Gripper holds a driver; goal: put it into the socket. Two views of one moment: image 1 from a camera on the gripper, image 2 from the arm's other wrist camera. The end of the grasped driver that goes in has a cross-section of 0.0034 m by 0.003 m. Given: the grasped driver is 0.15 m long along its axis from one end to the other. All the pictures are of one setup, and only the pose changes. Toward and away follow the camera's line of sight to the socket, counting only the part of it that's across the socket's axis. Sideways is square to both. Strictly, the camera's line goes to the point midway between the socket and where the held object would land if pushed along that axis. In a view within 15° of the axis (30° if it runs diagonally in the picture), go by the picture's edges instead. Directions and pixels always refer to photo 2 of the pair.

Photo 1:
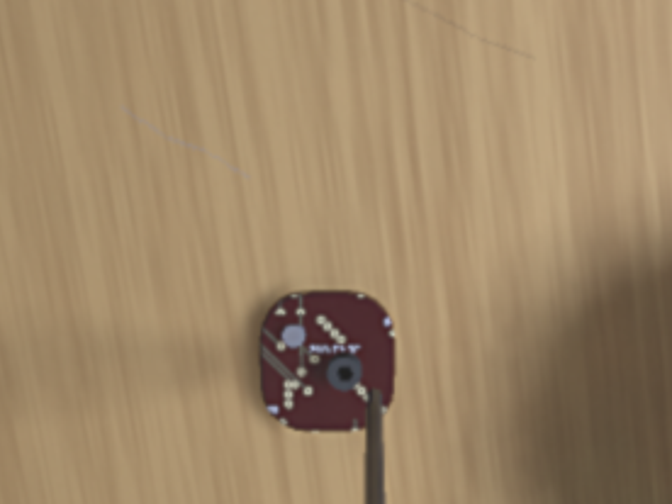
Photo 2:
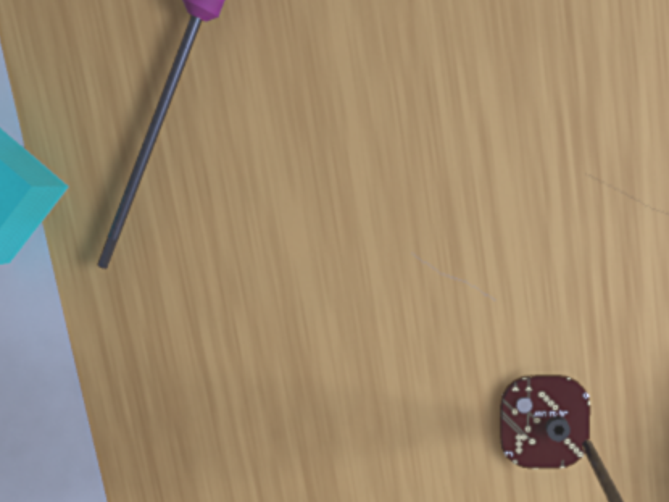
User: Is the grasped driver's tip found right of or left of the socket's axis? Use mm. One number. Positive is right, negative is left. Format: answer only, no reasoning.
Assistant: 6

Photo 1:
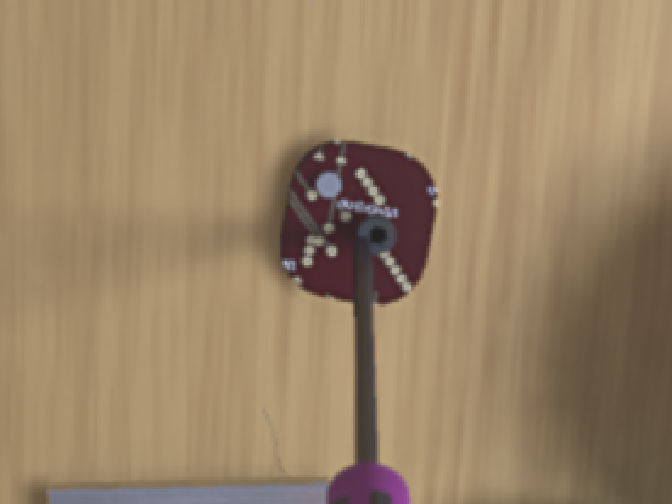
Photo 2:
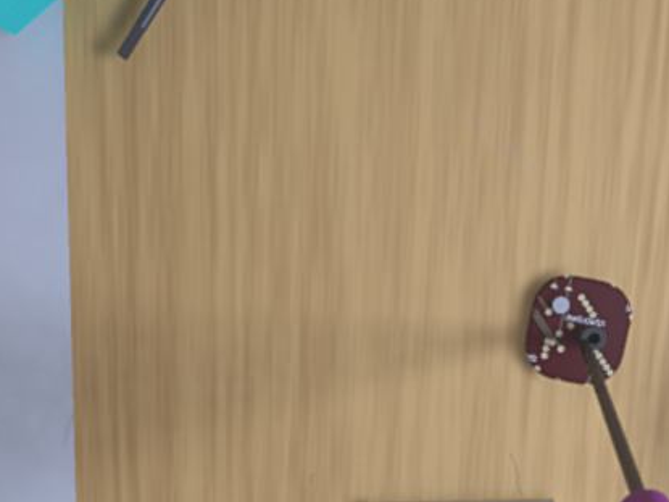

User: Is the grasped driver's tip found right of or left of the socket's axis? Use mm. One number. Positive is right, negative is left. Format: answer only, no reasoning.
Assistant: -3

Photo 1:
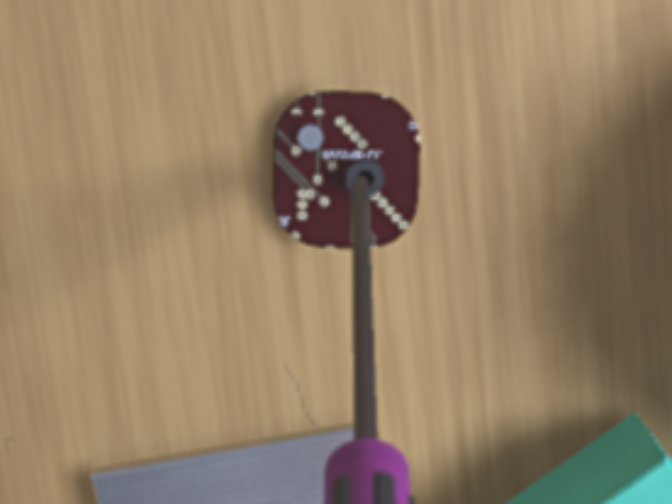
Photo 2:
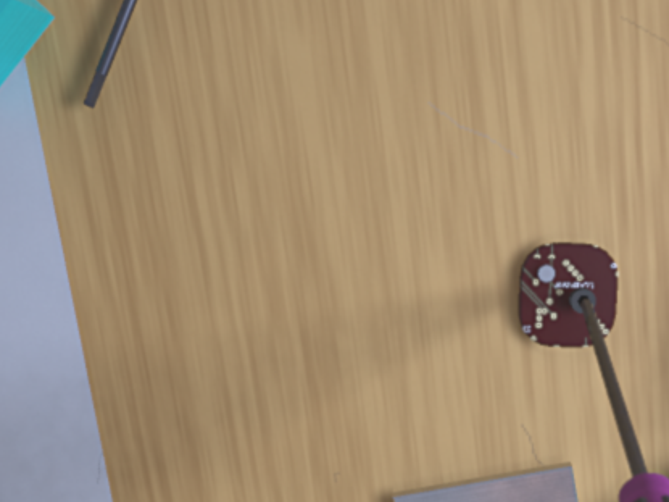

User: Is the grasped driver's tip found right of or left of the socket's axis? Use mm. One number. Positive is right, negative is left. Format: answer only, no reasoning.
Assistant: -1

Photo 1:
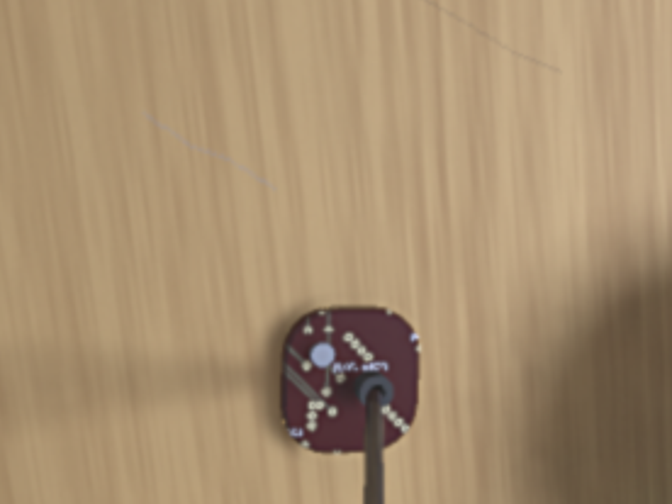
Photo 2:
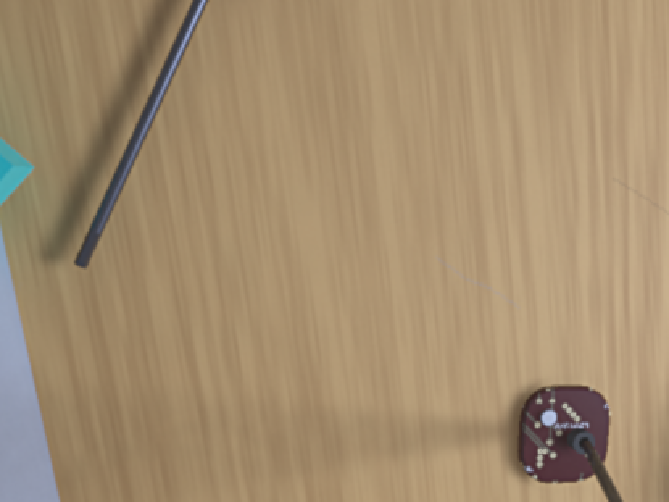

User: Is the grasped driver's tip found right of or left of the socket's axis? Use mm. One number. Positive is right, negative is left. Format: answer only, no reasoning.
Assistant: -3
